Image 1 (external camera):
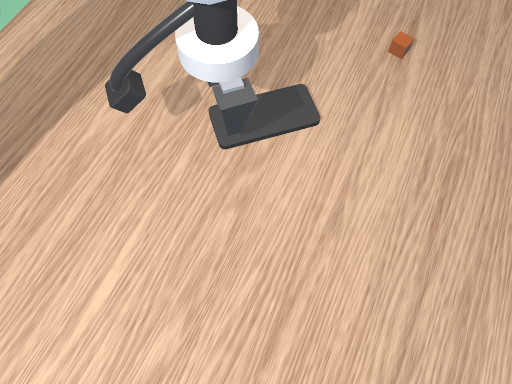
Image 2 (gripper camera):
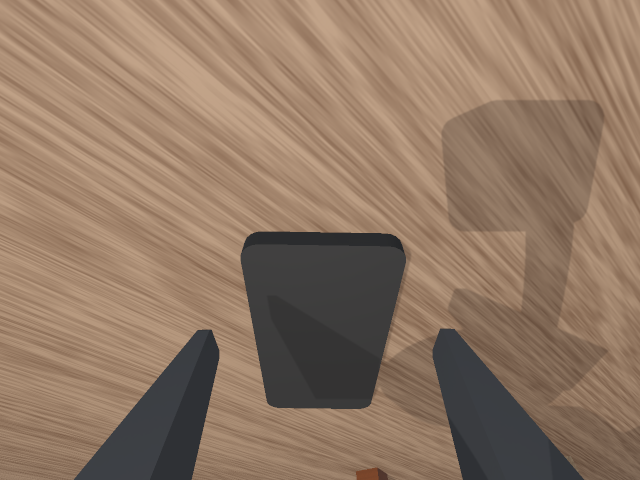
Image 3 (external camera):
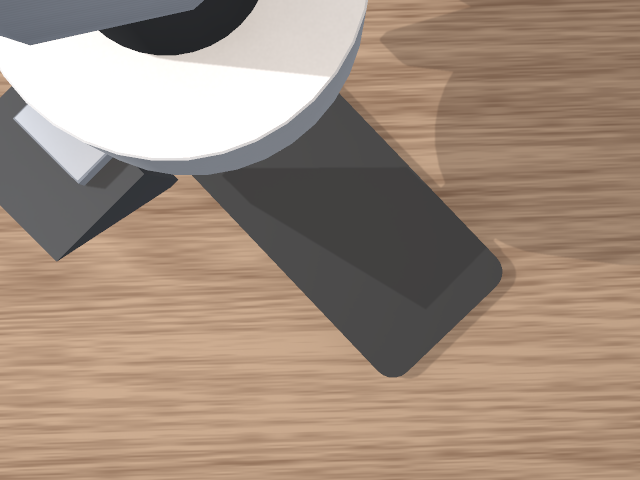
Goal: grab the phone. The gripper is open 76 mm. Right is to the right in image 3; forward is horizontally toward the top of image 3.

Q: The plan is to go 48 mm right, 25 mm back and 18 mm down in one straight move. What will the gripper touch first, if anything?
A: Nothing
